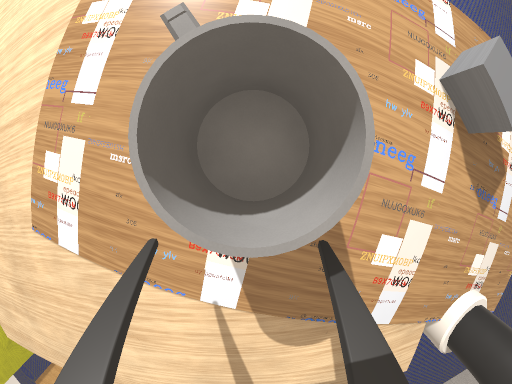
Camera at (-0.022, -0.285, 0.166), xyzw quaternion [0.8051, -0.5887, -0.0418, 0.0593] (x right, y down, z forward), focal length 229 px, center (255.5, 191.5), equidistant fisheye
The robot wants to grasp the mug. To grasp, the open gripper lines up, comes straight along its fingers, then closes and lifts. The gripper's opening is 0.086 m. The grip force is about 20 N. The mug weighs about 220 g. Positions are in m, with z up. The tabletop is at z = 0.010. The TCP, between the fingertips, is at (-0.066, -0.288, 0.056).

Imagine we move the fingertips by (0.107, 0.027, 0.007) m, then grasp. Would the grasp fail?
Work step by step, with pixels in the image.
Open fingertips: (165, 34) and (333, 32)
Their height above the table: 0.053 m
Way in: clear.
The fingers overlap it by 0.038 m from their tips.
Width at the pads: 0.013 m
Once gripped, the pads press on it head-on.
Weight: about 220 g
Center of mass: (246, 131)
The pads can hold that.
Answer: No
